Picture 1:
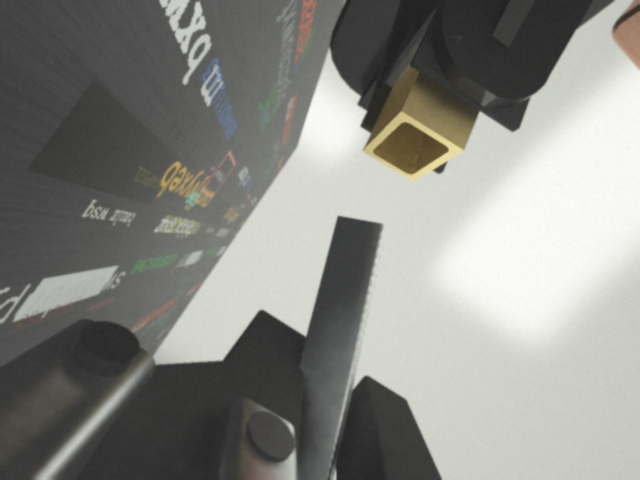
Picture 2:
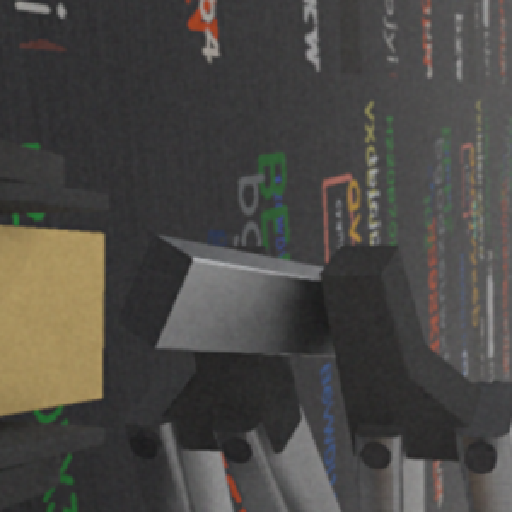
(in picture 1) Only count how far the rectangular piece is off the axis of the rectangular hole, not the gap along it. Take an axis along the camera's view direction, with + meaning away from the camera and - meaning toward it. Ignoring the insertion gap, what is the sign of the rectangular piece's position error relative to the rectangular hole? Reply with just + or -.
+

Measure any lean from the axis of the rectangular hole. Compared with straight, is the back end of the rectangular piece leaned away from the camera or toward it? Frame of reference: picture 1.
Toward the camera

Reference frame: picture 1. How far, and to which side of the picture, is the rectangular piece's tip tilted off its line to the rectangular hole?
10° to the left

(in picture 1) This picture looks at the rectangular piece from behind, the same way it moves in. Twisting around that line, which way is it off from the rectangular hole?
Counterclockwise.

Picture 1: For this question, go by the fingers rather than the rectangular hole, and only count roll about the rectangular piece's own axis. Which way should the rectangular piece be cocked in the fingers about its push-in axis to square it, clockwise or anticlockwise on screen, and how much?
clockwise, 26°

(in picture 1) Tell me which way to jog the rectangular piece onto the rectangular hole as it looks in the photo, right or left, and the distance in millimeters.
Right, 1.4 millimeters

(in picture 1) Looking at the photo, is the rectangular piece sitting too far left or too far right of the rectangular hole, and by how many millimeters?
Too far left, 1.4 mm

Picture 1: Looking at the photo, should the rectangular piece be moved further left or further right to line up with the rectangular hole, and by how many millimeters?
Further right, 1.4 mm
